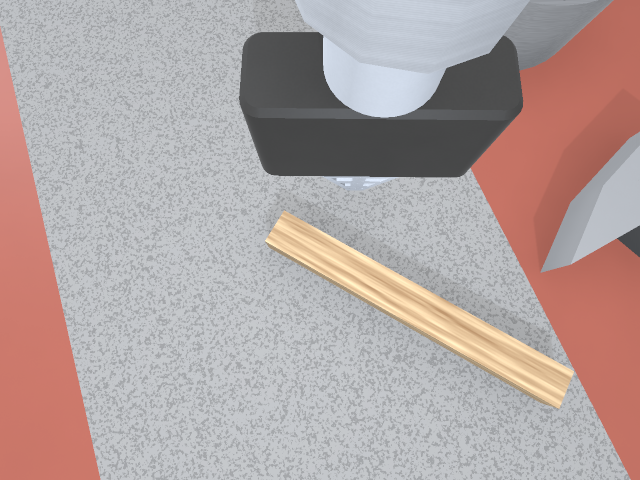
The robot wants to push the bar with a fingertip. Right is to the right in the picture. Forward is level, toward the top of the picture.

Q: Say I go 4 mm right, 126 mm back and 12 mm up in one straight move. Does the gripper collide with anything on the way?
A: Yes
